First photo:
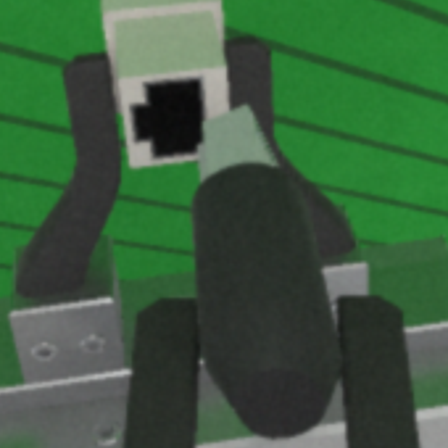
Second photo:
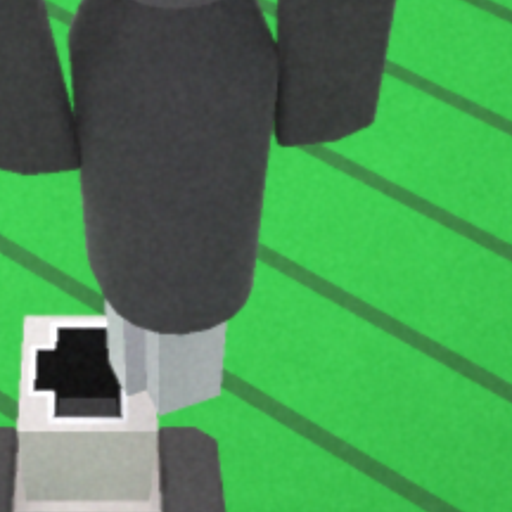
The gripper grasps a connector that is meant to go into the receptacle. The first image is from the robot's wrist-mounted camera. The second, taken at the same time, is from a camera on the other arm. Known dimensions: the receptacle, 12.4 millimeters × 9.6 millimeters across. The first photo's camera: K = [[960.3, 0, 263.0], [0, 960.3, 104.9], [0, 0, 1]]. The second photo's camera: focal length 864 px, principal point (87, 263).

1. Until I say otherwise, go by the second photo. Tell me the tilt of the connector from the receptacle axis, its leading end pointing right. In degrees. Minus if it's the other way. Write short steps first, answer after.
Leading end at (166, 363)
30 mm back along its center line: (169, 138)
If it were straight, that would be at (192, 141)
The difference has a component of 23.3 px left
At about 12.69 px/mm, that's 23.3 / 12.69 = 1.8 mm
Its tail end leans asin(1.8 / 30) = 3° that way, so its leading end points right
Final answer: 3
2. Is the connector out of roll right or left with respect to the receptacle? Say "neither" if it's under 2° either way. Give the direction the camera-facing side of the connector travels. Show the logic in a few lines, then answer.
Across its leading end, its midline runs from (127, 376) to (205, 350)
Matched to the receptacle, that would run from (124, 364) to (209, 361)
So it's rolled about 20° right
Final answer: Right
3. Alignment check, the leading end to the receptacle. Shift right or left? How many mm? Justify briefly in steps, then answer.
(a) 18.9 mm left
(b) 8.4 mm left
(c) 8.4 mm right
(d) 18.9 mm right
Leading end at (166, 363), receptacle at (87, 370)
Gap along the axis ≈ 4.5 mm
Pushed straight in, it lands at (164, 387)
Its miss has a component of 77.2 px right
Scale that way ≈ 9.15 px/mm
Offset = 77.2 / 9.15 = 8.4 mm
Final answer: b
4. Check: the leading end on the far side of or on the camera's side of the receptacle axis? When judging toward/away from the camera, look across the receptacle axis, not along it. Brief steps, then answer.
The second photo: leading end at (166, 363), receptacle at (87, 370)
The first photo: leading end at (241, 143), receptacle at (177, 118)
Let g be the gap along the axis, d the offset away from the second photo's camera, and s the offset to the right in the second photo
s ≈ 8.4 mm
In the second photo it looks 0.7 mm out along the axis: 0.57 g + 0.82 d - 0.06 s = 0.7
In the first photo it looks 4.8 mm out along the axis: 0.58 g - 0.81 d + 0.1 s = 4.8
Solving: g = 4.5 mm, d = -1.7 mm
Final answer: Camera's side
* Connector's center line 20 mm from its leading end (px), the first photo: (255, 239)
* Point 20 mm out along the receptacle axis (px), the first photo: (192, 211)
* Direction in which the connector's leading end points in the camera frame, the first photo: [-0.10, -0.55, 0.83]
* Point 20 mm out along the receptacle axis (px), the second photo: (87, 246)
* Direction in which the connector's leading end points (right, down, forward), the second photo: [0.06, 0.68, 0.73]
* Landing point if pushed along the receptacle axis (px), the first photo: (236, 124)
